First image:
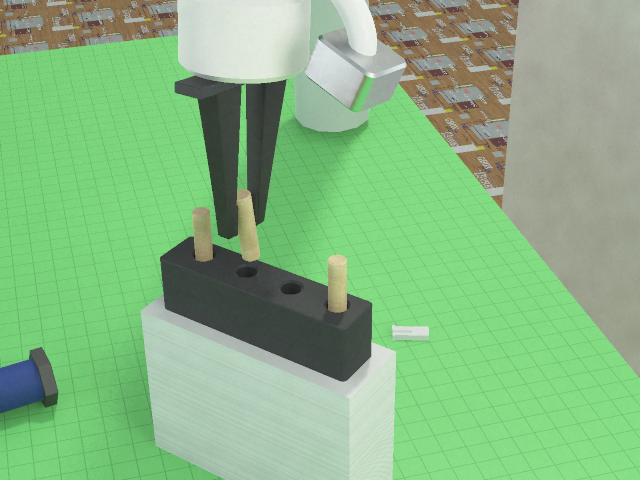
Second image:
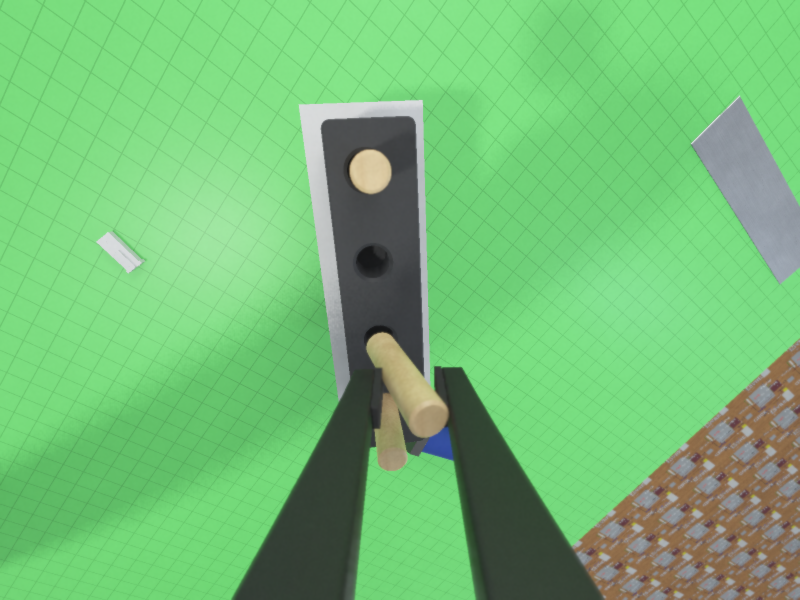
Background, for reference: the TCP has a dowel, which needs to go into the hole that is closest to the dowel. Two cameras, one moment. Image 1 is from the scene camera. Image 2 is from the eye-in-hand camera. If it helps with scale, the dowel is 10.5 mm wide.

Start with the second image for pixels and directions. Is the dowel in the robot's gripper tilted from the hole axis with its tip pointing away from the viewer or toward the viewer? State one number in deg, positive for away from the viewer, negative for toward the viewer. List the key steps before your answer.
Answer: Tip at (380, 345)
30 mm back along its center line: (407, 386)
If it were straight, that would be at (388, 394)
The difference has a component of 2.4 px toward the viewer
At about 2.98 px/mm, that's 2.4 / 2.98 = 0.8 mm
Its tail end leans asin(0.8 / 30) = 2° that way, so its tip points away from the viewer
Answer: 2

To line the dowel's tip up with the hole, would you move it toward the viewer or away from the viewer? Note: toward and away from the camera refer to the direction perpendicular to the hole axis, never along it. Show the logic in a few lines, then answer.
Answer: The second image: tip at (380, 345), hole at (379, 340)
The first image: tip at (251, 256), hole at (246, 270)
Let g be the gap along the axis, d the offset away from the second image's camera, and s the offset to the right in the second image
s ≈ 0.0 mm
In the second image it looks 1.7 mm out along the axis: 0.45 g + 0.89 d = 1.7
In the first image it looks 8.2 mm out along the axis: 0.83 g + 0.31 d - 0.46 s = 8.2
Solving: g = 11.3 mm, d = -3.8 mm
Answer: away

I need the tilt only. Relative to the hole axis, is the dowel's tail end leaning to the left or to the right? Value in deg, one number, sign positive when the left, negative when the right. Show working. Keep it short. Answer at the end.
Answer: Tip at (380, 345)
30 mm back along its center line: (407, 386)
If it were straight, that would be at (388, 394)
The difference has a component of 20.0 px to the right
At about 3.53 px/mm, that's 20.0 / 3.53 = 5.7 mm
Its tail end leans asin(5.7 / 30) = 11° that way, so its tip points to the left
Answer: -11
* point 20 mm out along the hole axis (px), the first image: (245, 241)
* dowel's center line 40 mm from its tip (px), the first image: (242, 203)
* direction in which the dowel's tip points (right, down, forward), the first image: [0.08, 0.74, 0.67]
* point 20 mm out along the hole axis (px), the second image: (384, 367)
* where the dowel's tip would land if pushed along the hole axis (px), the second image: (377, 332)
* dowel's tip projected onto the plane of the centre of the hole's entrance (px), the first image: (252, 272)

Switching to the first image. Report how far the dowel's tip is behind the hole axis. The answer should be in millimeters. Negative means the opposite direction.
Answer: -2.0

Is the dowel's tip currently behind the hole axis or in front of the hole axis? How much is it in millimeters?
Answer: in front, 2.0 mm
